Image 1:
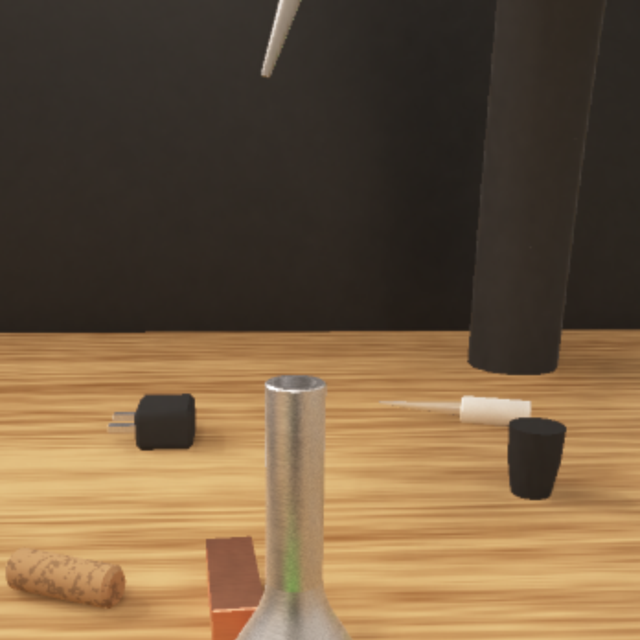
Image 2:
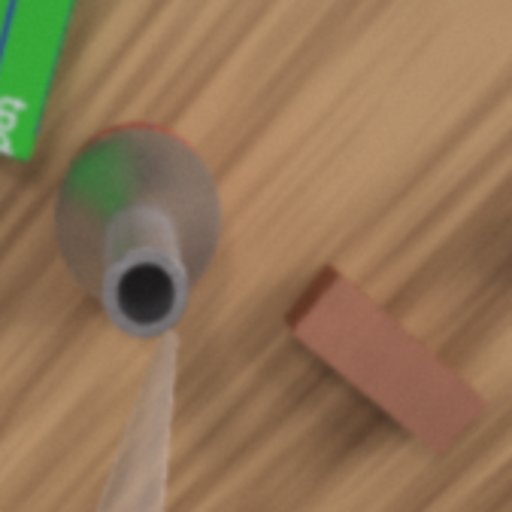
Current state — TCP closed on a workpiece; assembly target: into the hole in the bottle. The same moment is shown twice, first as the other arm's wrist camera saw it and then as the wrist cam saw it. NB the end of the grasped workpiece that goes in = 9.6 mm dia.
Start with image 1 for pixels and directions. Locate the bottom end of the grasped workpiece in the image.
[265, 76]

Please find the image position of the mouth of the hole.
[295, 382]

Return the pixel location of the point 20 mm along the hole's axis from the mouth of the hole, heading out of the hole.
[295, 302]

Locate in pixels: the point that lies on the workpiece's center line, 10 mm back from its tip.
[280, 29]

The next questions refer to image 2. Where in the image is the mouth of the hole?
[145, 294]

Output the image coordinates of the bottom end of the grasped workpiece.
[169, 337]

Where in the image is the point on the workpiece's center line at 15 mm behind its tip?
[152, 412]

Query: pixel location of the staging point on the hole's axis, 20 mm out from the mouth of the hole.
[148, 319]

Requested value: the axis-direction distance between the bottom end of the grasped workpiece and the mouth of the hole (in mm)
69.6

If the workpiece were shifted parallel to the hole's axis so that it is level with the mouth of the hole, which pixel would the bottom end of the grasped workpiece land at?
[152, 242]

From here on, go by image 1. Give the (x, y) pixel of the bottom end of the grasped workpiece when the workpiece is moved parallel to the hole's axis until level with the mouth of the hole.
[267, 387]

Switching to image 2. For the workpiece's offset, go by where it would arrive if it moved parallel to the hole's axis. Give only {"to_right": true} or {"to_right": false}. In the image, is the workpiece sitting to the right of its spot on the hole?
{"to_right": true}

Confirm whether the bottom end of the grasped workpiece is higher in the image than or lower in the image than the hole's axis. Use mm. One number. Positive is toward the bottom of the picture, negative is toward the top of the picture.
-8.5

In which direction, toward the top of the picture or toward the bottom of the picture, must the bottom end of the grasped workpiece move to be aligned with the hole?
down

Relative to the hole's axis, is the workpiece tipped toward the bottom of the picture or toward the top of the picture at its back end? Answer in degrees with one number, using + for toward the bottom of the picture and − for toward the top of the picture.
+18

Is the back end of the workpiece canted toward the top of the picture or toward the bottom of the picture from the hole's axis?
down

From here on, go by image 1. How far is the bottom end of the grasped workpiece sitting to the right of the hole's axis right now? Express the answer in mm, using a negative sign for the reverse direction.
-6.9

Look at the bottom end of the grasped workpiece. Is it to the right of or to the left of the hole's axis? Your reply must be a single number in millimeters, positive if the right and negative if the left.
-6.9
